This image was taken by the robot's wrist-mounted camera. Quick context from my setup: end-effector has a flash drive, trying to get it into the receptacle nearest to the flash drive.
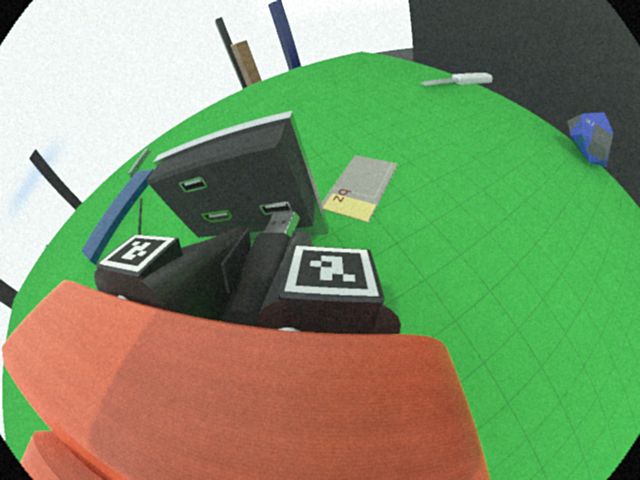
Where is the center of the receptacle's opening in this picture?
(275, 208)

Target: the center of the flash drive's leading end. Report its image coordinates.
(286, 215)

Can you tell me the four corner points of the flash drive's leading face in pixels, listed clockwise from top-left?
(273, 212), (294, 211), (300, 217), (278, 219)

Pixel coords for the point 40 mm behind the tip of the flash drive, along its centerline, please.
(248, 301)

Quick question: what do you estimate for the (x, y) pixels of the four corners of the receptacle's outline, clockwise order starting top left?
(261, 206), (287, 202), (290, 210), (265, 213)

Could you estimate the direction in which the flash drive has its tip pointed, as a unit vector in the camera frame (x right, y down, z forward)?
[0.29, -0.83, 0.48]

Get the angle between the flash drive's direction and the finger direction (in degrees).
35°

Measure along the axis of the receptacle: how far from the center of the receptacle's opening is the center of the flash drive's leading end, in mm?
1.6 mm

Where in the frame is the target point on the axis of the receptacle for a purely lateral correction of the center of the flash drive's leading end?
(275, 211)

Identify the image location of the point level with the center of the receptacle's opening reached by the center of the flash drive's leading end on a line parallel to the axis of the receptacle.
(286, 212)

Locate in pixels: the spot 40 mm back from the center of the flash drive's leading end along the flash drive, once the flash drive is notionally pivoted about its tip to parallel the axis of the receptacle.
(271, 304)

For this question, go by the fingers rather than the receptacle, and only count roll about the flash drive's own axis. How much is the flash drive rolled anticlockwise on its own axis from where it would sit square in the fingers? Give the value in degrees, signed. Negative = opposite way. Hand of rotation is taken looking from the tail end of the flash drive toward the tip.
27

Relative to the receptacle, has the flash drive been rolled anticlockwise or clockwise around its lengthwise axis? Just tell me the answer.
anticlockwise

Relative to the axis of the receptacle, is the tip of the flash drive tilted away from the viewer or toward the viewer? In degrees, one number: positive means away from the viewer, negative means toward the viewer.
-7

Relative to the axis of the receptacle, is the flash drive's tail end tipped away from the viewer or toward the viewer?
away

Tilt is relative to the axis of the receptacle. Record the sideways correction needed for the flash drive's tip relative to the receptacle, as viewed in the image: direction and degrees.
Left, 12°

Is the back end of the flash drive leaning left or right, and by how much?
Left, 12°

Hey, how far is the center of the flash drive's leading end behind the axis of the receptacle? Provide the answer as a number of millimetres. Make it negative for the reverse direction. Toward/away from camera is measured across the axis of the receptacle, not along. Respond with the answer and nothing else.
1.2

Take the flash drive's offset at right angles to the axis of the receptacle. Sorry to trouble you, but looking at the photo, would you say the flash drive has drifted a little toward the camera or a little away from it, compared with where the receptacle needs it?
away
